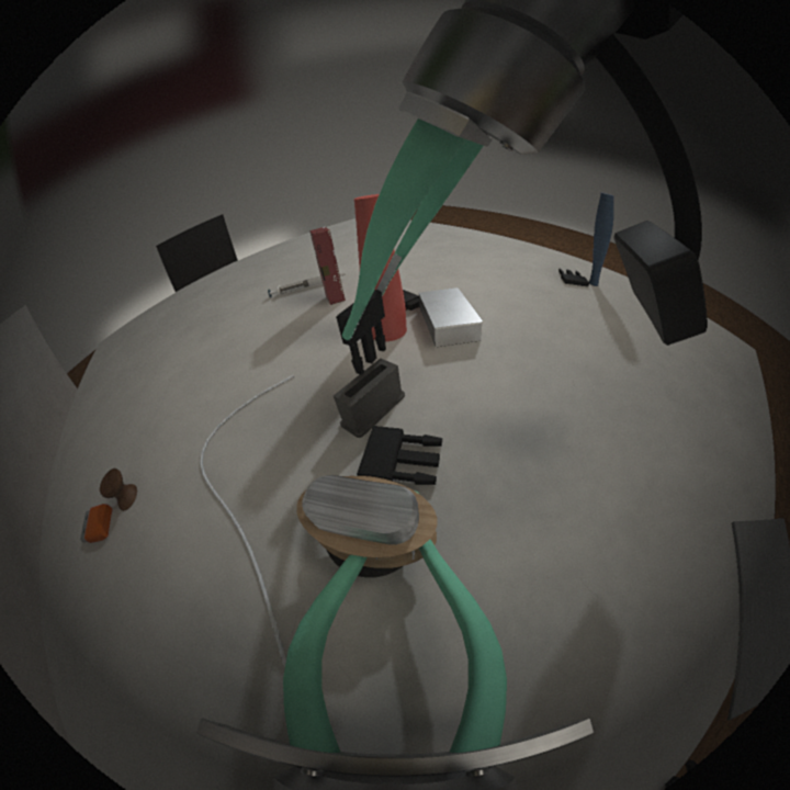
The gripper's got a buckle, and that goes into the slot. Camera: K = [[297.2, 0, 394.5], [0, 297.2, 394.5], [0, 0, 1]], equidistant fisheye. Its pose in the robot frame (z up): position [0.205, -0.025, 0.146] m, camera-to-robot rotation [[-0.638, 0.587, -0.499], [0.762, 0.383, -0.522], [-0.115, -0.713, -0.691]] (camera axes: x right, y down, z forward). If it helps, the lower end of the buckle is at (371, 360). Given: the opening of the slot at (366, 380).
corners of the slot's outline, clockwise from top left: (343, 394), (380, 363), (388, 366), (350, 398)
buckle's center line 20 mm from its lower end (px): (366, 335)
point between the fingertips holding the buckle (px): (361, 317)
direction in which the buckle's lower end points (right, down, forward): [0.11, 0.71, 0.69]
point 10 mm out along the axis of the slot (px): (363, 367)
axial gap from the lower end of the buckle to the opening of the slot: 2.0 mm
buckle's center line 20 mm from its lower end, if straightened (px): (366, 335)
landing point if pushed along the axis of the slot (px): (372, 363)
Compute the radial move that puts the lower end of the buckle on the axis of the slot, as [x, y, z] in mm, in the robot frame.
[14.0, 8.4, 0.0]
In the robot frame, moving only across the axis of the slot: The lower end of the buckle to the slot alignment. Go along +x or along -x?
+x
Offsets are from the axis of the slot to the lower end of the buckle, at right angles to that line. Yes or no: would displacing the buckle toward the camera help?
Yes
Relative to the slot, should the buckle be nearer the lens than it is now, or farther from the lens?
Nearer
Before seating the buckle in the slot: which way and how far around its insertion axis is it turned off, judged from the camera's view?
counterclockwise 9°
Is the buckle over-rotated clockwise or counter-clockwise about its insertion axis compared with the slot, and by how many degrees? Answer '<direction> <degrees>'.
counter-clockwise 9
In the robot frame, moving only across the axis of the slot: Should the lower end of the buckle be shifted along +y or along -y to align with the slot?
+y
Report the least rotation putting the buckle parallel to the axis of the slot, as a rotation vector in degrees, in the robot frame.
[0, 0, 0]
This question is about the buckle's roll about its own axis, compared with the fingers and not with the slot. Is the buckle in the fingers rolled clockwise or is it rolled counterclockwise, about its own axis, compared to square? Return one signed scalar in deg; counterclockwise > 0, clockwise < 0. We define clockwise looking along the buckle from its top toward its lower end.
-11
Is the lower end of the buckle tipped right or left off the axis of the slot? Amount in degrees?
0°
